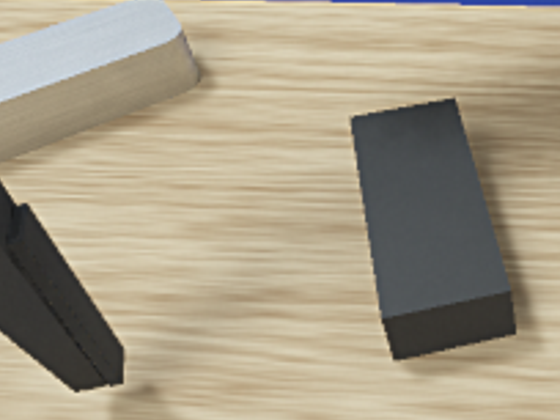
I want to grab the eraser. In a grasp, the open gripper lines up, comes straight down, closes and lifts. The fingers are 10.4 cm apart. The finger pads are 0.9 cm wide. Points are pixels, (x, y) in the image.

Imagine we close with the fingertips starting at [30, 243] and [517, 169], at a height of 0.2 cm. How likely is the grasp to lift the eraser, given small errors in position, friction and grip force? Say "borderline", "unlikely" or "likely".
borderline
